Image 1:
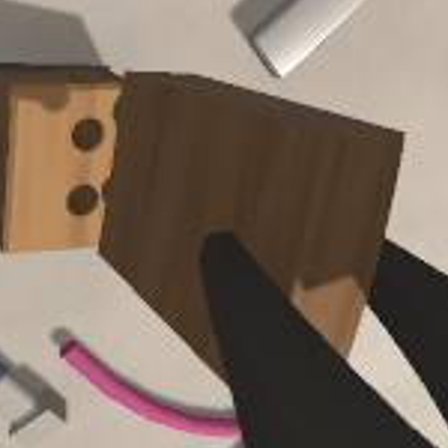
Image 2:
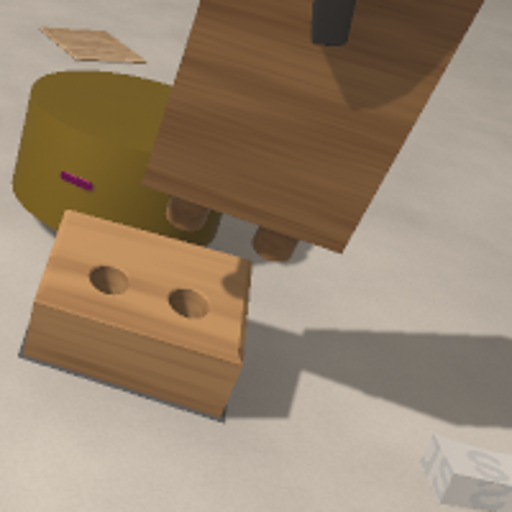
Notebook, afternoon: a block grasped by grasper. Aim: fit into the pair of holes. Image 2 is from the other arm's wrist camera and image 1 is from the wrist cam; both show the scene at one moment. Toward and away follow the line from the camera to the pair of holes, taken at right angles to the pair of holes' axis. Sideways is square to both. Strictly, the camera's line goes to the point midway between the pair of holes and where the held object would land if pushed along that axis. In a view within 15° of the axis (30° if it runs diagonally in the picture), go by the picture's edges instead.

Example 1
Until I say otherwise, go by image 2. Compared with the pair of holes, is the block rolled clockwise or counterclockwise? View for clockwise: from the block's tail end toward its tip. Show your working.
Across its tip, its midline runs from (166, 212) to (290, 256)
Matched to the pair of holes, that would run from (165, 215) to (290, 253)
So it's rolled about 4° clockwise
Answer: clockwise
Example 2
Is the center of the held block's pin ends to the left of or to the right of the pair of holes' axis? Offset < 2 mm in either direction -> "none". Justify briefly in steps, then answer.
Tip at (227, 234), pair of holes at (149, 290)
Gap along the axis ≈ 20.5 mm
Pushed straight in, it lands at (200, 306)
Its miss has a component of 53.7 px right
Scale that way ≈ 5.11 px/mm
Offset = 53.7 / 5.11 = 10.5 mm
Answer: right
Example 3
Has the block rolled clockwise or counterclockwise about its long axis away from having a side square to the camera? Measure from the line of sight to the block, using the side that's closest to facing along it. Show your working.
Across its tip, its midline runs from (166, 212) to (290, 256)
Square to the camera, that would run from (167, 209) to (289, 260)
So it's rolled about 5° counterclockwise
Answer: counterclockwise
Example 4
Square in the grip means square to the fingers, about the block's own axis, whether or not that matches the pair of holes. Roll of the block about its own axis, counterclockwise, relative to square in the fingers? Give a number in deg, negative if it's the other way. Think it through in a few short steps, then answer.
Across its tip, its midline runs from (166, 212) to (290, 256)
Square in the fingers, that would run from (165, 215) to (290, 253)
So it's rolled about 4° clockwise
Answer: -4
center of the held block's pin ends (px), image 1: (122, 149)
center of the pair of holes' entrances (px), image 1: (85, 167)
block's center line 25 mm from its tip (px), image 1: (181, 185)
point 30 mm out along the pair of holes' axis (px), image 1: (134, 214)
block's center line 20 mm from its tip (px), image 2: (260, 157)
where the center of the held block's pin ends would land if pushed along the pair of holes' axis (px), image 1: (89, 124)
